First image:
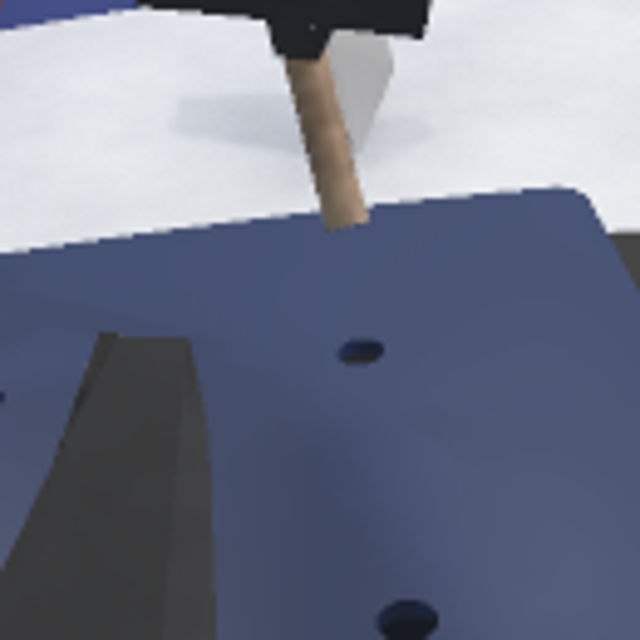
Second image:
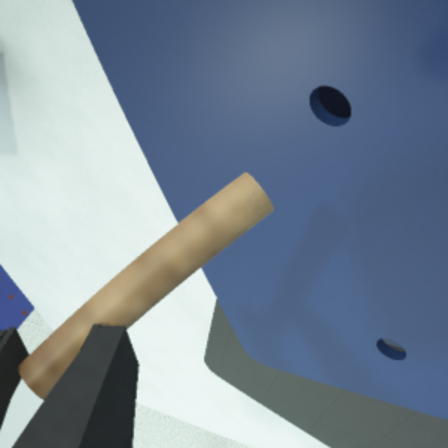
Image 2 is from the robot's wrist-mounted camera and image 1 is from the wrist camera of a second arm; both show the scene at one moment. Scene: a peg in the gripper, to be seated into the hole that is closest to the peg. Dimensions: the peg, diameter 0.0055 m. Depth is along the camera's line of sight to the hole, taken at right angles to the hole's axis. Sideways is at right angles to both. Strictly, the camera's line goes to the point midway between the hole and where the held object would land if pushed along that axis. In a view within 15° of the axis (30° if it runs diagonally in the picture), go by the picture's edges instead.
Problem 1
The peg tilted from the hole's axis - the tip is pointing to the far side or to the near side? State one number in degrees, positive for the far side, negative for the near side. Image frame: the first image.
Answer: -28
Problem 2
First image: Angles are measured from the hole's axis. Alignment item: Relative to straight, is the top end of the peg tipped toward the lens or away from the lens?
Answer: The top end is tipped 28° away from the lens.
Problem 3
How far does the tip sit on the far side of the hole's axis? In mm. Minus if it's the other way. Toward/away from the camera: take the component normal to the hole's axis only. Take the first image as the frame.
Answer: -1.6
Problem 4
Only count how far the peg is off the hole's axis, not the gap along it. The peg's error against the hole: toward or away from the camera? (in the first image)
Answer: Toward
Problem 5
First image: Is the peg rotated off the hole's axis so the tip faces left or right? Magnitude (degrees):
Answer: right, 9 deg
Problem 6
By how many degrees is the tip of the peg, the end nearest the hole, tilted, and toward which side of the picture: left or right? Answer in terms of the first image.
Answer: 9° to the right
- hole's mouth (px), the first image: (360, 352)
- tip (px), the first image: (347, 226)
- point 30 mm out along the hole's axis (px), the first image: (342, 143)
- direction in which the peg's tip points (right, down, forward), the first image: [0.24, 0.95, 0.20]
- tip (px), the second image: (259, 191)
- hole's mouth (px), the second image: (330, 106)
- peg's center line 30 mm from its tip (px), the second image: (54, 363)
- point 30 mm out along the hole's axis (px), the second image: (192, 249)
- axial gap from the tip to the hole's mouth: 19.4 mm
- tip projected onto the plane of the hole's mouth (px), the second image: (340, 108)
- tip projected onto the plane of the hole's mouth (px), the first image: (359, 358)
